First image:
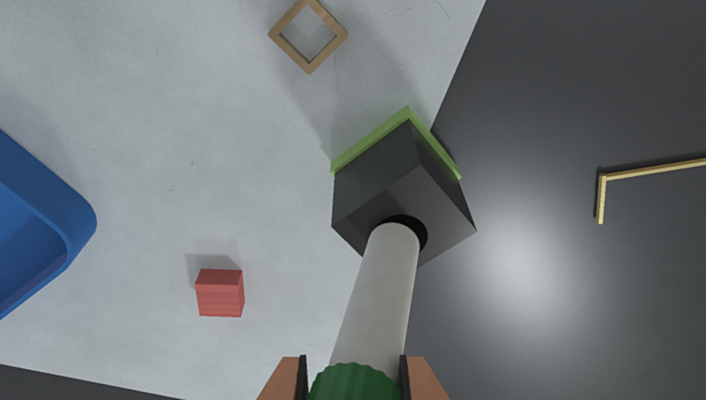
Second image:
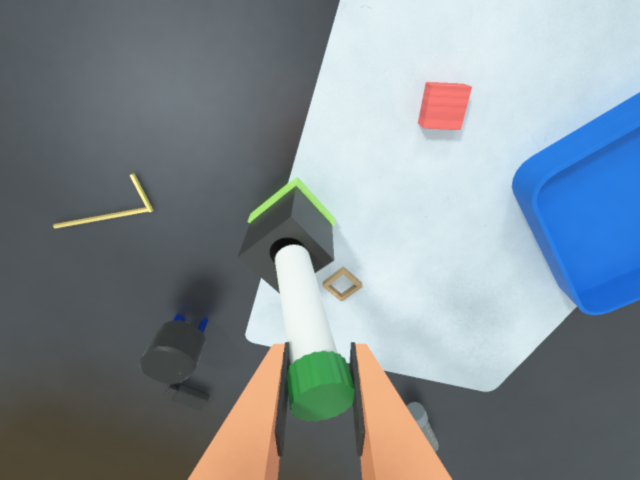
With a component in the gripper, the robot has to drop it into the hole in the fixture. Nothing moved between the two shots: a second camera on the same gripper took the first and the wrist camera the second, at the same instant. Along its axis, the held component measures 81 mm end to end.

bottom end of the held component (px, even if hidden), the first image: (394, 243)
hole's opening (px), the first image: (400, 237)
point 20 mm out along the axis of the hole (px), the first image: (404, 272)
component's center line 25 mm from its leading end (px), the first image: (384, 285)
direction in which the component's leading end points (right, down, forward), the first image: [0.20, -0.47, 0.86]
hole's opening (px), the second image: (288, 253)
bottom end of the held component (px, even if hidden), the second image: (292, 258)
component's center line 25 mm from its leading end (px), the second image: (299, 289)
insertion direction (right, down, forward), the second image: [0.00, -0.53, 0.85]
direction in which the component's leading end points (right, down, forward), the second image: [-0.20, -0.56, 0.80]
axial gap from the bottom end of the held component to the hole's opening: 4.0 mm
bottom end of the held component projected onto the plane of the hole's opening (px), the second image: (292, 253)
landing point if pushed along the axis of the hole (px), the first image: (393, 237)

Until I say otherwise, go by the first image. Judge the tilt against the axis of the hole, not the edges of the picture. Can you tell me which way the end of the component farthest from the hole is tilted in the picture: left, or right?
Left

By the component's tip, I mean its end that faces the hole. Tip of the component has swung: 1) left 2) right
2

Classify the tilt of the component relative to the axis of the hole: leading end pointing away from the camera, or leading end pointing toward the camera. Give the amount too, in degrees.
away, 4.7 deg

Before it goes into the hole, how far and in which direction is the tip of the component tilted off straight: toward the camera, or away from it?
4.7° away from the camera

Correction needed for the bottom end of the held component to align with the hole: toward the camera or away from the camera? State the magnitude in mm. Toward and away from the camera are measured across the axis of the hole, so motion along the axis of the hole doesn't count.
away, 0.7 mm

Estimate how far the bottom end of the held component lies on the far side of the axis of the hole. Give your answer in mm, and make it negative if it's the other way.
-0.7

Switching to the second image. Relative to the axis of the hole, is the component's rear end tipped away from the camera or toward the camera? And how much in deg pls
away, 1.1 deg
